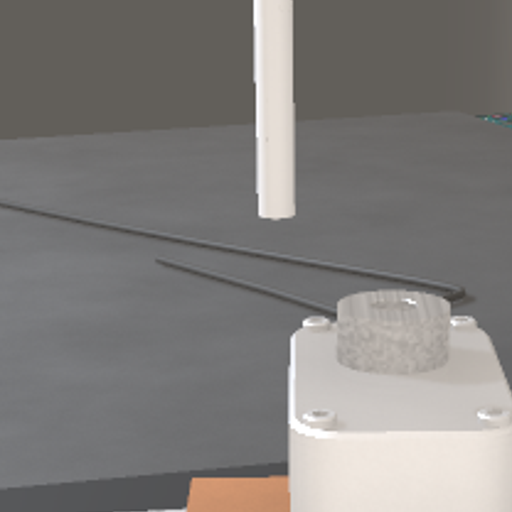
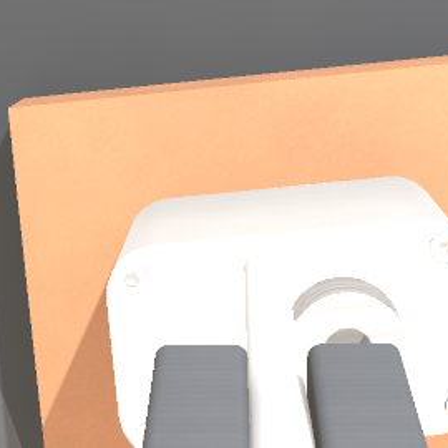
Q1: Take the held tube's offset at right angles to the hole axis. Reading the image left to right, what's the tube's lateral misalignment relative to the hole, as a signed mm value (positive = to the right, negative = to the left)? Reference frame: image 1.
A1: -22 mm

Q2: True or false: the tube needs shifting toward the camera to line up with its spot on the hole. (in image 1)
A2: False

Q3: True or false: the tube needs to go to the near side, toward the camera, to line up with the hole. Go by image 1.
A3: False

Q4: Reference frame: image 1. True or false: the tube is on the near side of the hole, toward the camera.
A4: True
